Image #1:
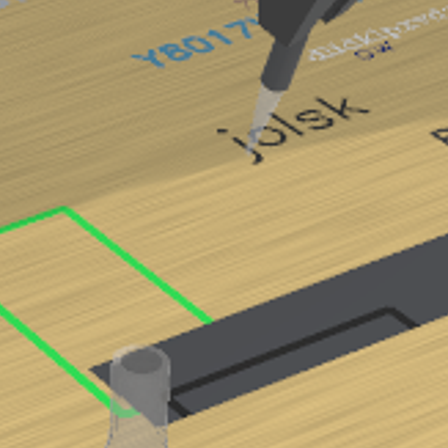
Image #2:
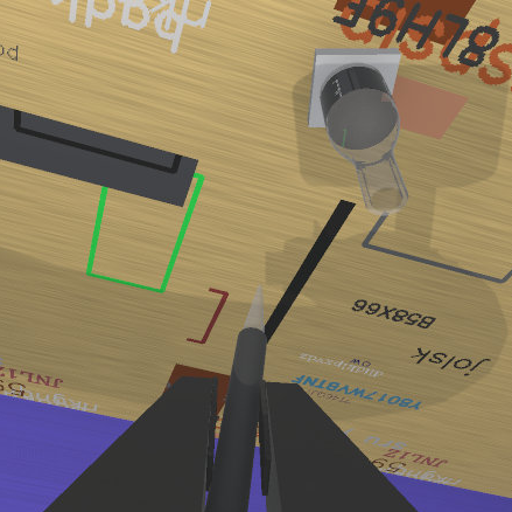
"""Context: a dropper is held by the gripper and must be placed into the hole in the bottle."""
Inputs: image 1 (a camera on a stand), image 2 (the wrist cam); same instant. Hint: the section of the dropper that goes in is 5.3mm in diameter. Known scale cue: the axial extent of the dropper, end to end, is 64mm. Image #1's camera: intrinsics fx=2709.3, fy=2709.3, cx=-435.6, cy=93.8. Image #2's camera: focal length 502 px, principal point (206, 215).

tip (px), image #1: (247, 153)
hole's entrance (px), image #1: (141, 361)
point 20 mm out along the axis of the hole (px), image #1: (144, 289)
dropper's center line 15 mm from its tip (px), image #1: (267, 102)
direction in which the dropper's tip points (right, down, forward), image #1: [-0.16, 0.81, 0.57]
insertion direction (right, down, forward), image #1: [0.07, 0.86, 0.50]
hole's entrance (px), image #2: (386, 199)
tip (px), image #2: (260, 286)
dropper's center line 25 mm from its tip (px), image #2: (250, 352)
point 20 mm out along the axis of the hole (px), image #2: (400, 243)
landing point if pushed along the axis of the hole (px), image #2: (258, 198)
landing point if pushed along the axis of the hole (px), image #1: (238, 285)
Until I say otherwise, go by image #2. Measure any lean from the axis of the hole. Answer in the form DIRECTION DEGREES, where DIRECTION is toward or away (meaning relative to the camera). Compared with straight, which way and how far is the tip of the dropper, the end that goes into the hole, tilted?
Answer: away 14
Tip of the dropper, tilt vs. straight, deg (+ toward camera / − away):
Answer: -14°
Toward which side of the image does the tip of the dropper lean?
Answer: Right
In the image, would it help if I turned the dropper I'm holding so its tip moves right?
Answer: No
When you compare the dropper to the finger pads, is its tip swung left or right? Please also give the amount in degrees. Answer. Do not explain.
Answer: 7° right
